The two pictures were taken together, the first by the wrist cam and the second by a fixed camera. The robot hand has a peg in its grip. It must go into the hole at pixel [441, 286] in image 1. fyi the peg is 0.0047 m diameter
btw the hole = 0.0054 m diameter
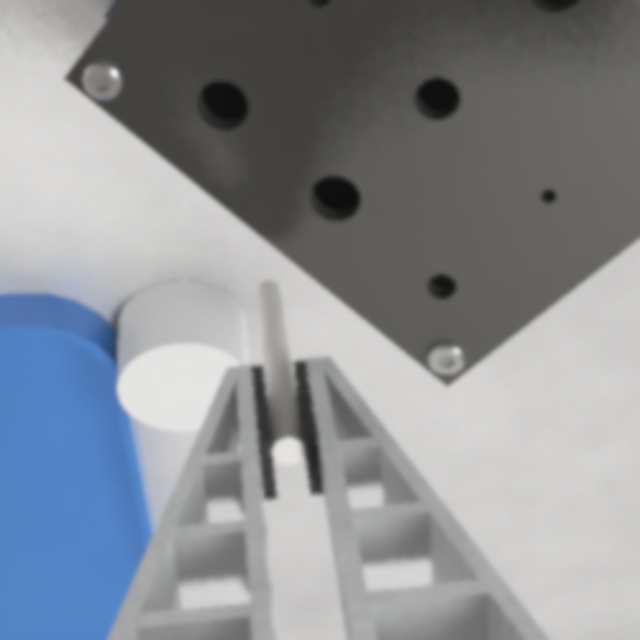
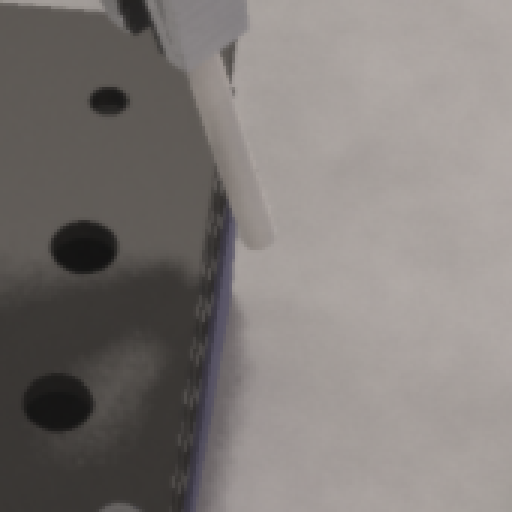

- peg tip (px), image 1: [268, 291]
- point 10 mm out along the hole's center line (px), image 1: [436, 317]
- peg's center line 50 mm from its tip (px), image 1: [286, 430]
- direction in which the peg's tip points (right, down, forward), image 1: [0.00, -0.50, 0.86]
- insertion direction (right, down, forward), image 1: [0.23, -0.61, 0.75]
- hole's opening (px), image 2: [109, 101]
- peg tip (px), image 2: [259, 237]
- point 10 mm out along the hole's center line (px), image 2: [109, 53]
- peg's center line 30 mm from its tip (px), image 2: [206, 73]
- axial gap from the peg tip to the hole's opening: 1.7 mm
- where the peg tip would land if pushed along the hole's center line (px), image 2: [259, 245]
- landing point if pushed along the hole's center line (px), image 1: [270, 287]

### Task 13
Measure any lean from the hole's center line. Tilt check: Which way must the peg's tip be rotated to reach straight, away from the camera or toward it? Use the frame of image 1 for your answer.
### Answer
The tip must be rotated 11° toward the camera.

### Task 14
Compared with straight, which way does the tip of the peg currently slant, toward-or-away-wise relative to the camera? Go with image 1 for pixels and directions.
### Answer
Away from the camera

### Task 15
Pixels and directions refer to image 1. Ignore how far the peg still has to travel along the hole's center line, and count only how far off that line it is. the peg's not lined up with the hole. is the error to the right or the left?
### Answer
to the left

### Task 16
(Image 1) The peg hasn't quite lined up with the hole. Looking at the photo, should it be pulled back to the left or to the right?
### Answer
It should be pulled back to the right.

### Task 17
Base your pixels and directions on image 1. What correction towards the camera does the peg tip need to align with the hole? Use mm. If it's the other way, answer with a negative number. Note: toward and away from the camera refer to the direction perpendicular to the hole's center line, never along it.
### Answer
8.7

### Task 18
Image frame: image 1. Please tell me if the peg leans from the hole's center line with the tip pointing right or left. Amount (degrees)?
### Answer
left, 12°

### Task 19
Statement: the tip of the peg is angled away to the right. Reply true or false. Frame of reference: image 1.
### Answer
false

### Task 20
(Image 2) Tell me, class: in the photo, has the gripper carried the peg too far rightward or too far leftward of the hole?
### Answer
It has carried it too far rightward.

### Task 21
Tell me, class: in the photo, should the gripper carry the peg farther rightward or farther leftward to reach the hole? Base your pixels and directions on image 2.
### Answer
It should carry it farther leftward.
